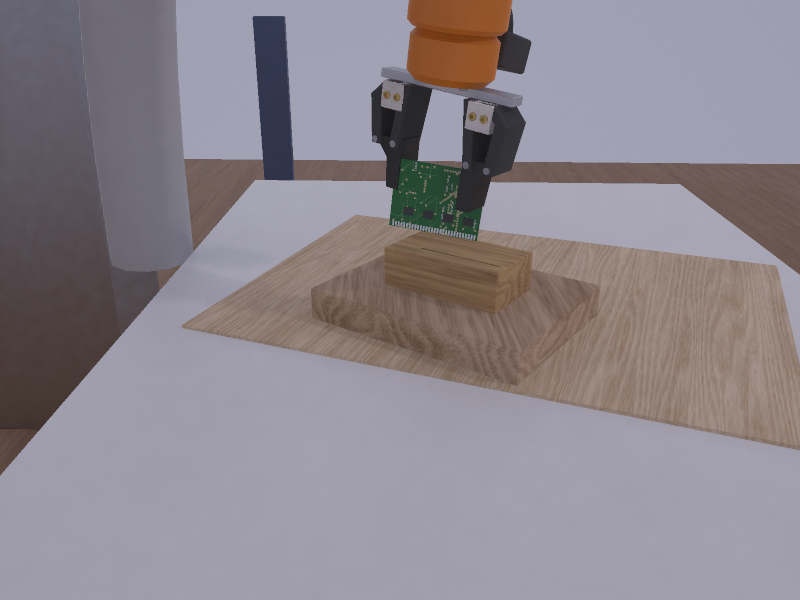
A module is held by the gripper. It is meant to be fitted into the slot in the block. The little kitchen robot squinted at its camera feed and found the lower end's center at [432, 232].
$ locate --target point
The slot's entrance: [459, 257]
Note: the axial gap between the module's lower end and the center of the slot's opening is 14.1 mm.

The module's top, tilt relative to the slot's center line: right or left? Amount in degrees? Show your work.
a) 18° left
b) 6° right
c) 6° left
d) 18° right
Lower end at [432, 232]
30 mm back along its center line: [438, 191]
If it were straight, that would be at [433, 190]
The difference has a component of 4.7 px right
At about 1.47 px/mm, that's 4.7 / 1.47 = 3.2 mm
Its top leans asin(3.2 / 30) = 6° that way, so its lower end points left
Answer: b

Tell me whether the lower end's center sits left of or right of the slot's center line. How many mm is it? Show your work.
Lower end at [432, 232], slot at [459, 257]
Gap along the axis ≈ 14.1 mm
Pushed straight in, it lands at [432, 251]
Its miss has a component of 27.4 px left
Scale that way ≈ 1.43 px/mm
Offset = 27.4 / 1.43 = 19.2 mm
Answer: 19.2 mm left

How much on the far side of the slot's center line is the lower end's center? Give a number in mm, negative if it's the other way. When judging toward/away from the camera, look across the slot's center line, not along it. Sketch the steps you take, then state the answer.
Lower end at [432, 232], slot at [459, 257]
Gap along the axis ≈ 14.1 mm
Pushed straight in, it lands at [432, 251]
Its miss has a component of 4.8 px farther from the camera
Scale that way ≈ 0.48 px/mm
Offset = 4.8 / 0.48 = 10.0 mm
Answer: 10.0

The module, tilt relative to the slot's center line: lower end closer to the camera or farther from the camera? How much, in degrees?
3° farther

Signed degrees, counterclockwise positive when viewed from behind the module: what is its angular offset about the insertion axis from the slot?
+23

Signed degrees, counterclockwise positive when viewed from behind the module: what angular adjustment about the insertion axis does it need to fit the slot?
-23

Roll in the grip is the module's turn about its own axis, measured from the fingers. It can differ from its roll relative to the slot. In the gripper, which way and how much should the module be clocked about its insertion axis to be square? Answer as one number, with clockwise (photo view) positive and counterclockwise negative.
23°

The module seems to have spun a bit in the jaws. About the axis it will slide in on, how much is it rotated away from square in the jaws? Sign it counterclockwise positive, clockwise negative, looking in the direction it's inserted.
23°
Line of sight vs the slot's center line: 70°
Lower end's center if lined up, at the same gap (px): [460, 237]
